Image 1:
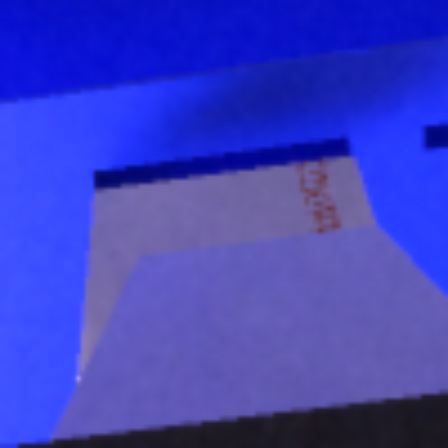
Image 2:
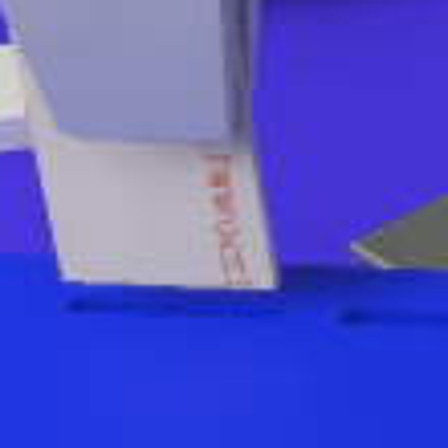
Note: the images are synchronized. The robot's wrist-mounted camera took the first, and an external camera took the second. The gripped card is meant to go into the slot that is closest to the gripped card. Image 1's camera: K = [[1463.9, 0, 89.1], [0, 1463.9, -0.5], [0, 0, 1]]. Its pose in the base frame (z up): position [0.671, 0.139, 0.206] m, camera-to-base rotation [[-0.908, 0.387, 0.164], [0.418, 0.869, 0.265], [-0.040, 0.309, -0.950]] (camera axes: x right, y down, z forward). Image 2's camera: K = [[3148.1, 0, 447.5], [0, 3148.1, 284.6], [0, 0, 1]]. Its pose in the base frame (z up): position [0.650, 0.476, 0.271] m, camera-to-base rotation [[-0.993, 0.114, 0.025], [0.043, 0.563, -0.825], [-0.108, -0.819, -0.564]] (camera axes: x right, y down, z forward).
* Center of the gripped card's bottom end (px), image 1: (224,182)
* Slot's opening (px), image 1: (221,165)
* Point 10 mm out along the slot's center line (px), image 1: (226,213)
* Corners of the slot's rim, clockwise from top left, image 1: (91,171), (349,136), (352,160), (96,194)
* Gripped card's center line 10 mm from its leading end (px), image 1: (230,232)
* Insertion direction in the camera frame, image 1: [0.04, -0.31, 0.95]
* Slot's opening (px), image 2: (175,309)
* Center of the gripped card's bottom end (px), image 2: (171,281)
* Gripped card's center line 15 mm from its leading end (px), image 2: (148,164)
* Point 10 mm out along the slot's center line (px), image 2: (160,232)
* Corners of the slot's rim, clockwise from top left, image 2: (73,298), (285,307), (279,320), (66,311)
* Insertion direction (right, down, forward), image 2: [0.11, 0.82, 0.56]
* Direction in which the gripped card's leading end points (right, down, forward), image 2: [0.11, 0.82, 0.56]
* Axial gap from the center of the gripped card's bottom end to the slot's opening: 3.7 mm
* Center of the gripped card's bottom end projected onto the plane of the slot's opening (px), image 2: (176,309)
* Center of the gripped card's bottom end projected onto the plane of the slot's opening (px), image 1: (222,166)
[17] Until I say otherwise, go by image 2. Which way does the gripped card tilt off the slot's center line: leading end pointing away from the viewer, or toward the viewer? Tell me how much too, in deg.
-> 0°
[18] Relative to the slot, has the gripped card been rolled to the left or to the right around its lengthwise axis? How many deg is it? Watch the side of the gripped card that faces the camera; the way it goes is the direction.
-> 0°
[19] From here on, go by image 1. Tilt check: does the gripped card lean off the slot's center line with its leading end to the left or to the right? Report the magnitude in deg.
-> 0°
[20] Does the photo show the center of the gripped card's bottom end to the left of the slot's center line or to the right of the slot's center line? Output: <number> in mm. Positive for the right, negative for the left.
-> 0.1
